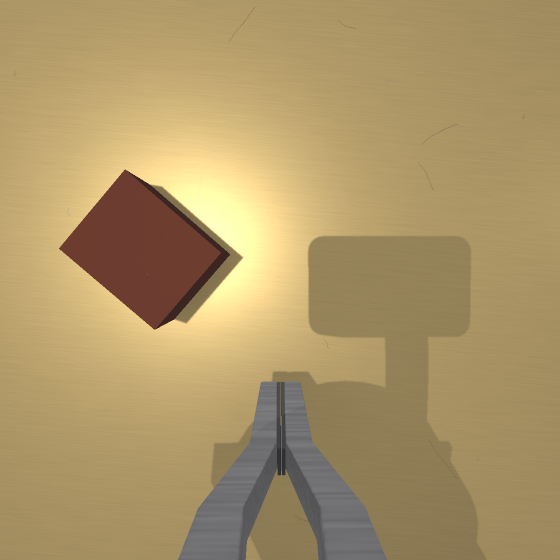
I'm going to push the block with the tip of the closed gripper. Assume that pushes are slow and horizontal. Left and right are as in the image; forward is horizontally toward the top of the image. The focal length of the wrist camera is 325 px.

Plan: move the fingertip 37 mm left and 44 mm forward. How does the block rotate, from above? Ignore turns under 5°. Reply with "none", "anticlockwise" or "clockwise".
none

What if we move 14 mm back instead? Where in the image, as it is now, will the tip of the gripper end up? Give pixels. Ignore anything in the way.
[280, 432]

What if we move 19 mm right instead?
[334, 394]

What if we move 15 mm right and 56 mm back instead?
[320, 544]

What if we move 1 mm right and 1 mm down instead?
[284, 393]
